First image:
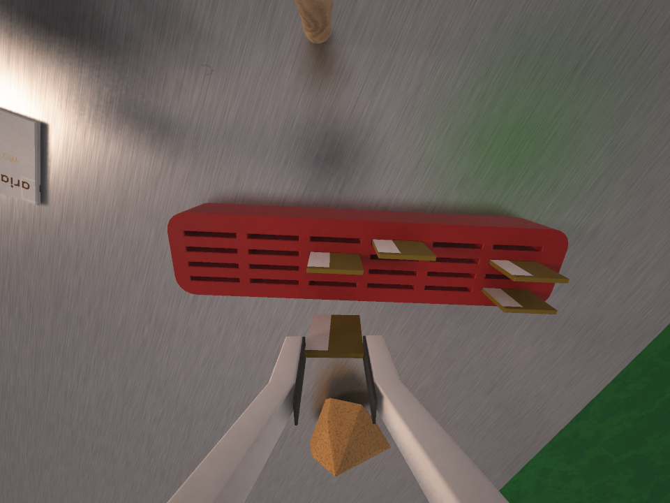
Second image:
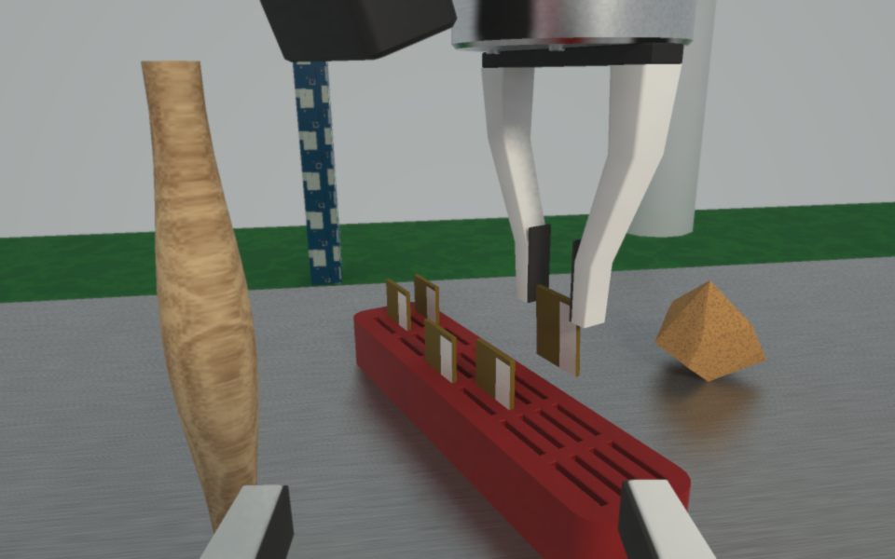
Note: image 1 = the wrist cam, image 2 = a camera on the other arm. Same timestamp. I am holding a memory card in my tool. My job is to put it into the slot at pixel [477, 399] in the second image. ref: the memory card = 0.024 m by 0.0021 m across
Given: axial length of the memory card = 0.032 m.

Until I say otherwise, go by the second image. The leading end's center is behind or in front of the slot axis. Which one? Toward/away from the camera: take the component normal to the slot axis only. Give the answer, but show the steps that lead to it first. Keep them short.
The second image: leading end at (557, 364), slot at (477, 399)
The first image: leading end at (336, 316), slot at (335, 240)
Let g be the gap along the axis, d the offset away from the second image's camera, and s the offset to the right in the second image
s ≈ 31.3 mm
In the second image it looks 14.3 mm out along the axis: 0.88 g + 0.48 d - 0.03 s = 14.3
In the first image it looks -1.3 mm across the axis (right is positive): 0.76 d - 0.64 s = -1.3
Solving: g = 3.9 mm, d = 24.6 mm
Answer: Behind
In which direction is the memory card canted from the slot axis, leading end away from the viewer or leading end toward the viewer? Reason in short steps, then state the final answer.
Leading end at (557, 364)
30 mm back along its center line: (557, 298)
If it were straight, that would be at (560, 295)
The difference has a component of 2.2 px toward the viewer
At about 0.85 px/mm, that's 2.2 / 0.85 = 2.6 mm
Its rear end leans asin(2.6 / 30) = 5° that way, so its leading end points away from the viewer
Answer: Away
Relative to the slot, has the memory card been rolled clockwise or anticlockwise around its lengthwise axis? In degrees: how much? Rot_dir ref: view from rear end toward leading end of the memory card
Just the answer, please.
3 degrees anticlockwise
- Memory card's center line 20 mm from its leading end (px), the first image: (334, 338)
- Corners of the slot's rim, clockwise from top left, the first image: (310, 236), (361, 238), (360, 243), (310, 241)
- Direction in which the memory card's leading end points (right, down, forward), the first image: [0.03, -0.26, 0.96]
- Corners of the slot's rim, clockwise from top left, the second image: (458, 387), (463, 386), (497, 413), (491, 414)
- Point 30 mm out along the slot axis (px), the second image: (476, 326)
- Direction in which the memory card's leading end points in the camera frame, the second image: [0.06, 0.92, 0.39]
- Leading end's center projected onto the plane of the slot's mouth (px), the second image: (557, 374)
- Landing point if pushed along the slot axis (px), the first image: (336, 312)
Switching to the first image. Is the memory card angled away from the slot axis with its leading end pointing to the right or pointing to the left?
Right
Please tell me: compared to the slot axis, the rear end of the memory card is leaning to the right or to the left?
Left
